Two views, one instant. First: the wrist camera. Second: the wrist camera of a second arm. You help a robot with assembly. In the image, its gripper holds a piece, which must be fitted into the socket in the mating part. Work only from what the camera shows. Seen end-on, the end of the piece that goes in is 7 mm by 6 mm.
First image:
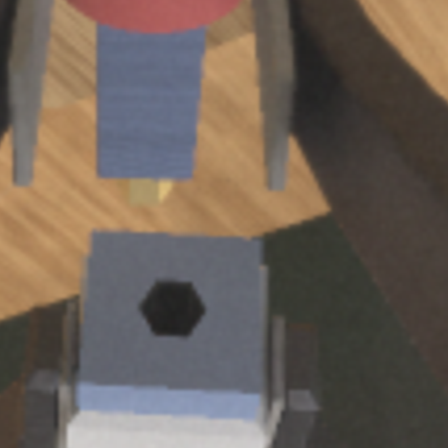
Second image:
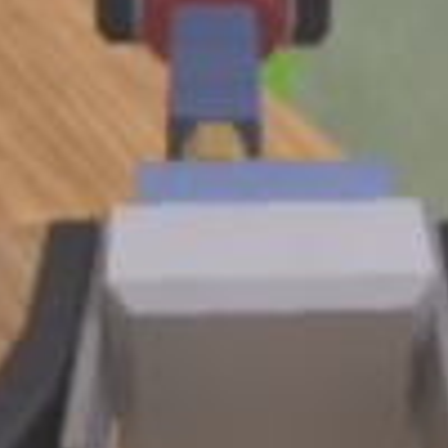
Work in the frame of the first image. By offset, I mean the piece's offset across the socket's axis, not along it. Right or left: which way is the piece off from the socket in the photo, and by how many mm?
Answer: Left, 4.2 mm

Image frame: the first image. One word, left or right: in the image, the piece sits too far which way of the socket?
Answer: left

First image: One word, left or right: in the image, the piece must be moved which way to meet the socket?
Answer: right

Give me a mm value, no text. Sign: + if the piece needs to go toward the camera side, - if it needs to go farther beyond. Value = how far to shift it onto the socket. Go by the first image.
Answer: 4.2
